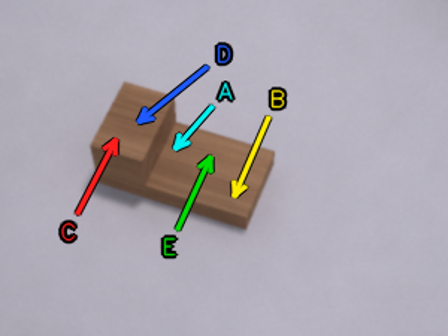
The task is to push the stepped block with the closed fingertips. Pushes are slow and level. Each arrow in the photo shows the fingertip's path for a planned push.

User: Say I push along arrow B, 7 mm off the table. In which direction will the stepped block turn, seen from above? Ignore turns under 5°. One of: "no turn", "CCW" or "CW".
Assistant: CW
